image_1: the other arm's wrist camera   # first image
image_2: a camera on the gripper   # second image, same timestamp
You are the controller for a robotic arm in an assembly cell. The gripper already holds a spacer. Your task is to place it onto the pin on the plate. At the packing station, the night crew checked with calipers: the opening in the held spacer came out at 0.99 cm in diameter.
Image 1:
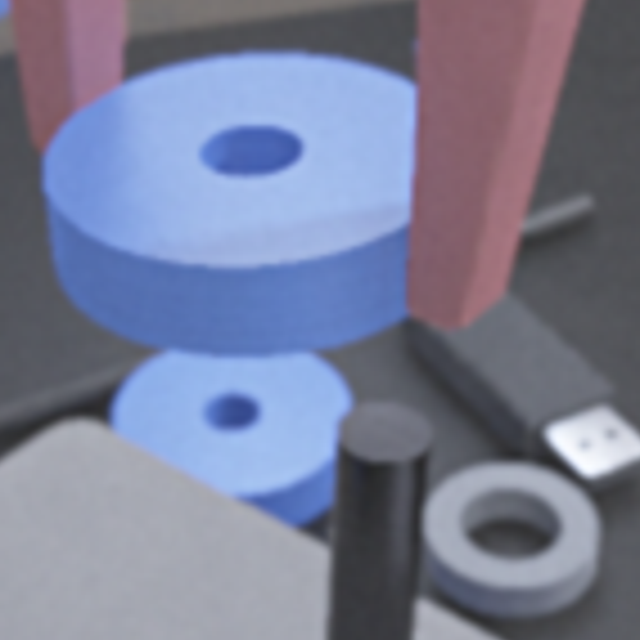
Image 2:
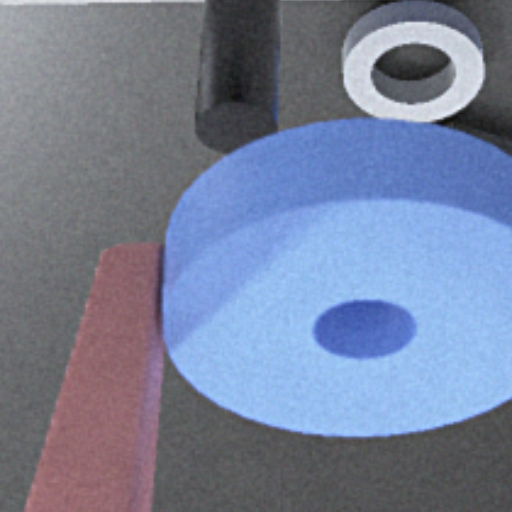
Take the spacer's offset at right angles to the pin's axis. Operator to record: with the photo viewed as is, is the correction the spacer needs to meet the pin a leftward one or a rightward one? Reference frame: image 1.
Rightward
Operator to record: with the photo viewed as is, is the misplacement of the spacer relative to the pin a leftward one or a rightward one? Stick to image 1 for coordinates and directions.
Leftward
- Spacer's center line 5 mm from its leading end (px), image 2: (361, 288)
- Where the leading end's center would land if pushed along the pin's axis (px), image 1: (254, 395)
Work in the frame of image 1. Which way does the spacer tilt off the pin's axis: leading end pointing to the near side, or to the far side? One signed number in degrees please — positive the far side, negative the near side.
1
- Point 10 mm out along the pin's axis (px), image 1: (389, 347)
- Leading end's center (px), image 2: (357, 248)
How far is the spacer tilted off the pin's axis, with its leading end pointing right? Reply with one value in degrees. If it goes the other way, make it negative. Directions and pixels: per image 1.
5
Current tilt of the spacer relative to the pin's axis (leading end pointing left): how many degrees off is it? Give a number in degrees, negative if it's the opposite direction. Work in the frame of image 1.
-5
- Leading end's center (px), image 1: (257, 239)
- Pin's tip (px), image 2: (236, 129)
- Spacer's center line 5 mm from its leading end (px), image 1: (254, 194)
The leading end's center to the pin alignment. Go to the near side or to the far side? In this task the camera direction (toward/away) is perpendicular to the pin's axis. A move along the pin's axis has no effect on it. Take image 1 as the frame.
Near side
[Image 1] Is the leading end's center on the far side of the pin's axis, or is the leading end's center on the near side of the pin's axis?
Far side
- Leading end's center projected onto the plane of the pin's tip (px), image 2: (354, 107)
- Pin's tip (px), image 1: (383, 431)
